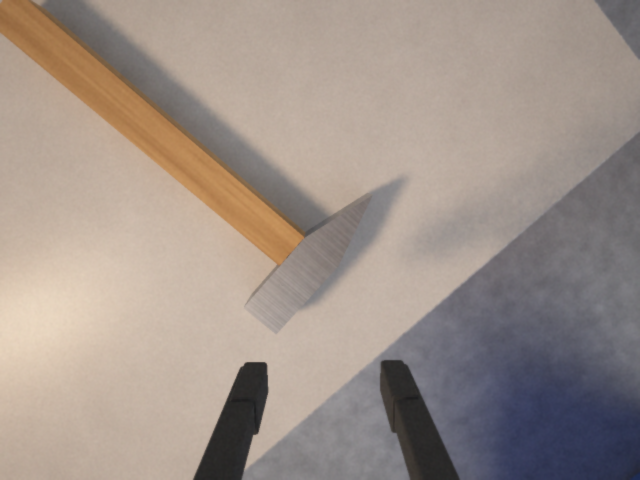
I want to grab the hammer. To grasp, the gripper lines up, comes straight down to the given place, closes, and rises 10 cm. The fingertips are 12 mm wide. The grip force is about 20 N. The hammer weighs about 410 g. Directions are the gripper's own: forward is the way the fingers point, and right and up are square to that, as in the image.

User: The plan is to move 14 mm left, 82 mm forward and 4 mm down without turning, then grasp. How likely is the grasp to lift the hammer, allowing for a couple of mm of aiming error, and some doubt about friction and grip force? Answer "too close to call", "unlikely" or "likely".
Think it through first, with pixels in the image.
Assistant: Open fingertips: (265, 313) and (337, 312)
Their height above the table: 4 mm
Way in: a finger hits the hammer at (257, 316).
Answer: unlikely
